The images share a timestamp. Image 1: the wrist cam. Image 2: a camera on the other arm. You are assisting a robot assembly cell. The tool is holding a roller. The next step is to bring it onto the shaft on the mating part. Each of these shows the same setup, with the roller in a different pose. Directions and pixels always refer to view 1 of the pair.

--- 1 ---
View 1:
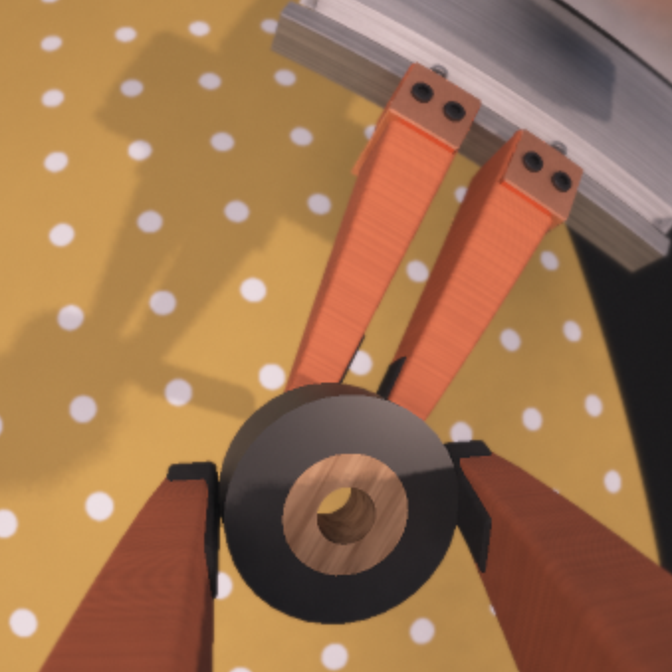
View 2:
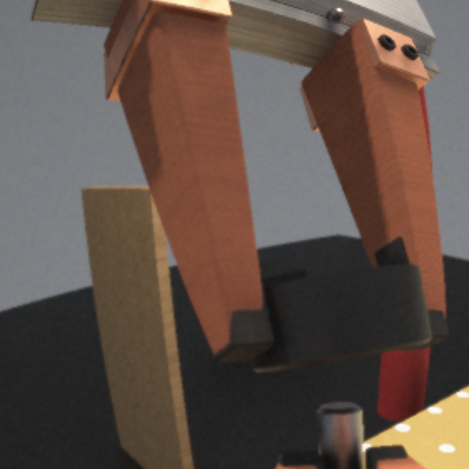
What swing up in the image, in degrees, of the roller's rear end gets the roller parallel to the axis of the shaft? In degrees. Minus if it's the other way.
6.7
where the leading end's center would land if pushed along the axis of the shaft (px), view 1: (318, 479)
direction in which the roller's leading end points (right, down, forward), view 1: [-0.19, -0.18, 0.96]

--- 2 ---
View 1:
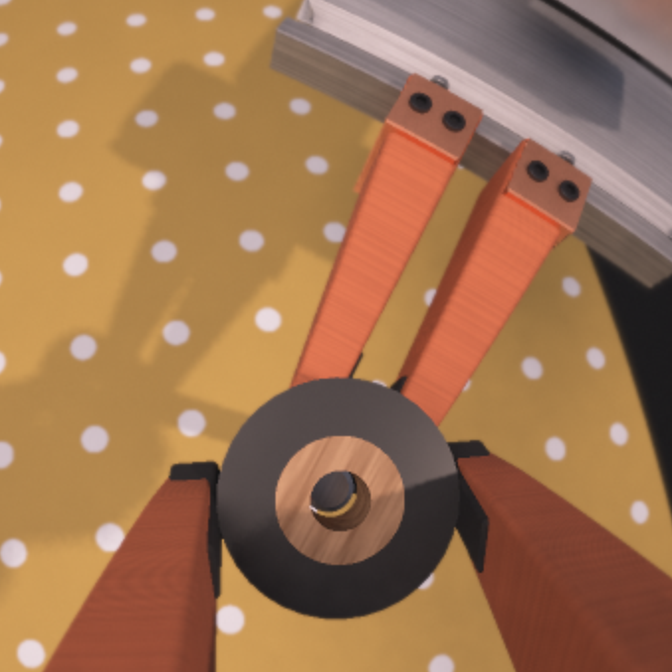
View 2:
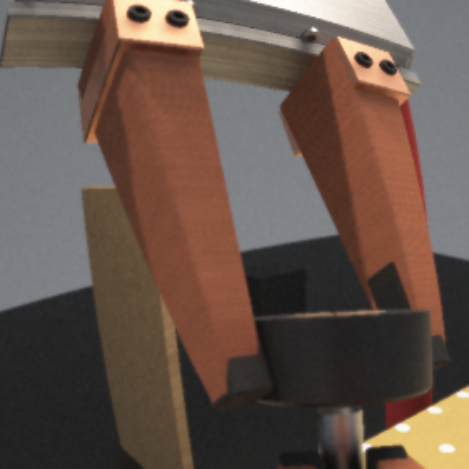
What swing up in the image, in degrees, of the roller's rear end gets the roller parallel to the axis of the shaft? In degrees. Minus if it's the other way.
-0.3
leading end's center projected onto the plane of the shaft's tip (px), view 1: (328, 488)
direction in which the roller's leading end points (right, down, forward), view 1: [-0.07, 0.00, 1.00]

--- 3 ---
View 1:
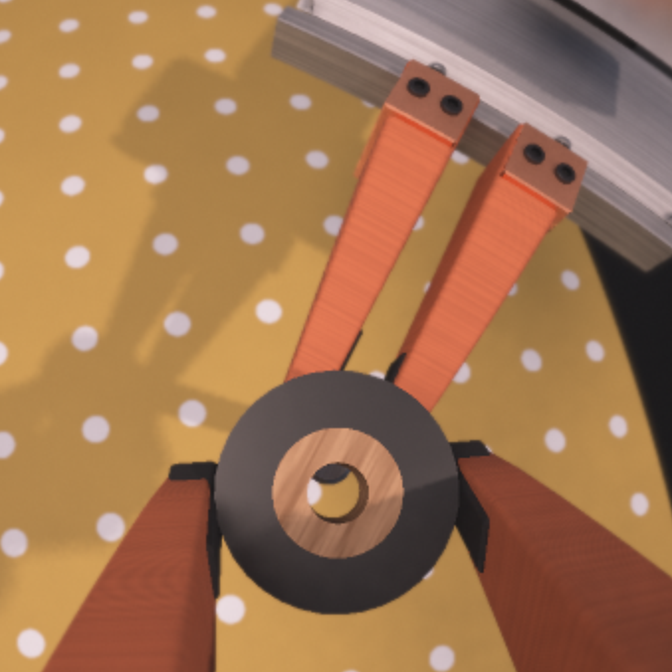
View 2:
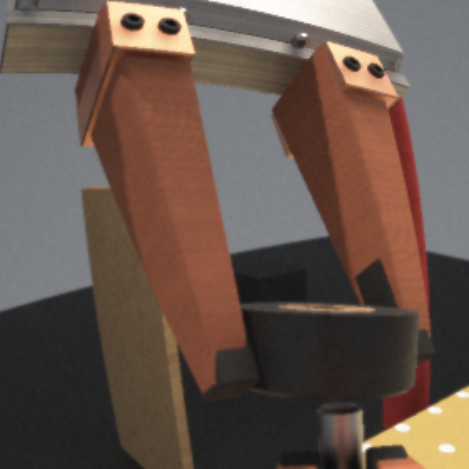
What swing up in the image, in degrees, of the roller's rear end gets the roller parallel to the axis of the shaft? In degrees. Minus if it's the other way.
-5.1
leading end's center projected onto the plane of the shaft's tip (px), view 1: (330, 488)
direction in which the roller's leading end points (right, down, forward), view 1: [-0.02, 0.09, 1.00]

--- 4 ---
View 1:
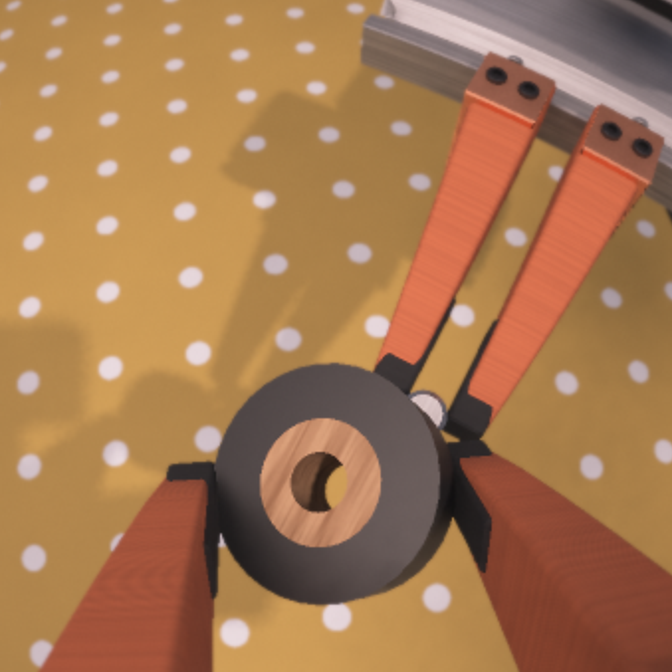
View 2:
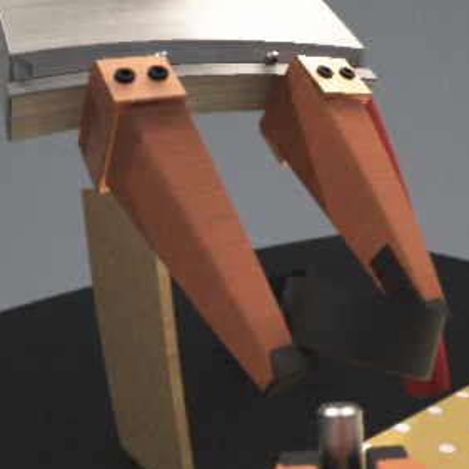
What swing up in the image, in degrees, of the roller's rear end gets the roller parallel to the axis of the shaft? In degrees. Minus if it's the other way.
-6.4
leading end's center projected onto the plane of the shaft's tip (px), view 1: (352, 489)
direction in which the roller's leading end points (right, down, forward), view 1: [0.38, 0.18, 0.91]

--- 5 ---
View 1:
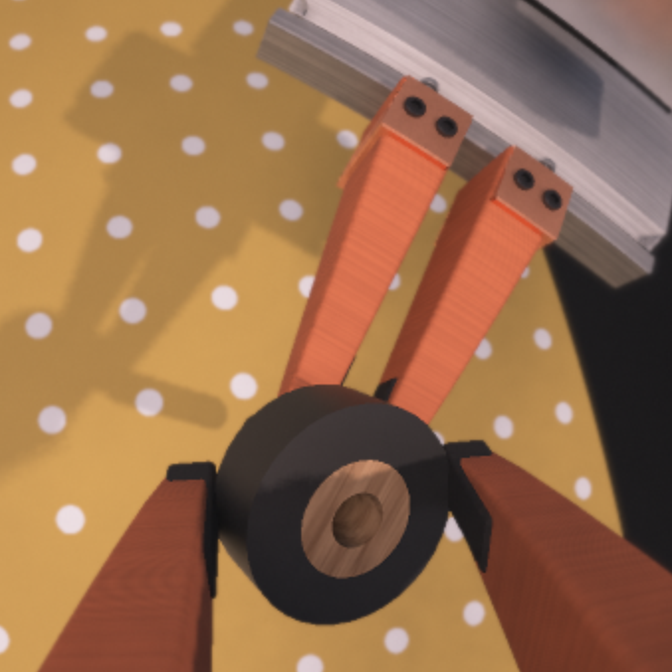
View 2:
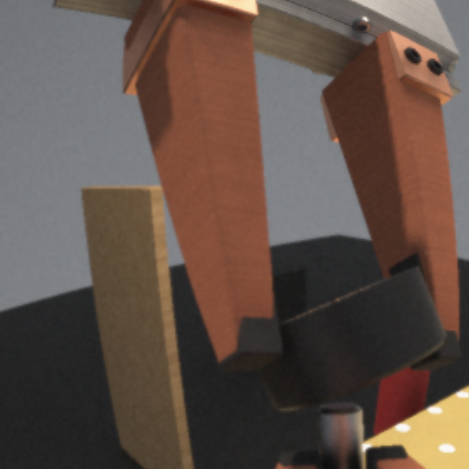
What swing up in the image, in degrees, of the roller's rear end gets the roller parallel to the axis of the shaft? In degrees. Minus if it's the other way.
10.6
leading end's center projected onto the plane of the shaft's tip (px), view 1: (306, 482)
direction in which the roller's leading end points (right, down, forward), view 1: [-0.46, -0.25, 0.85]

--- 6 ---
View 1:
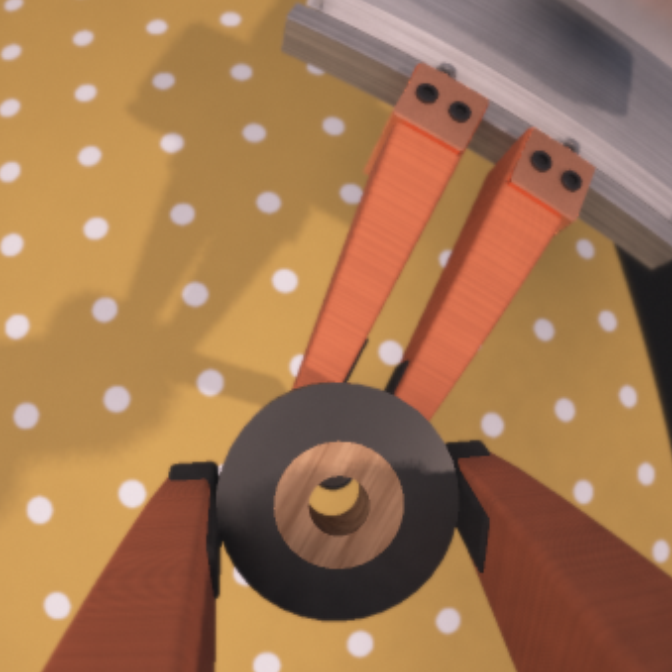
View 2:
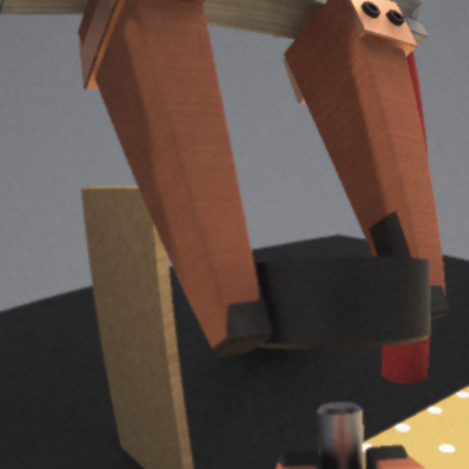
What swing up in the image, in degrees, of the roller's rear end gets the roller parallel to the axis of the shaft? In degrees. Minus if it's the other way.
-2.1
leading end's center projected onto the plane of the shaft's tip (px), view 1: (327, 475)
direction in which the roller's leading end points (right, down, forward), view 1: [-0.04, -0.06, 1.00]
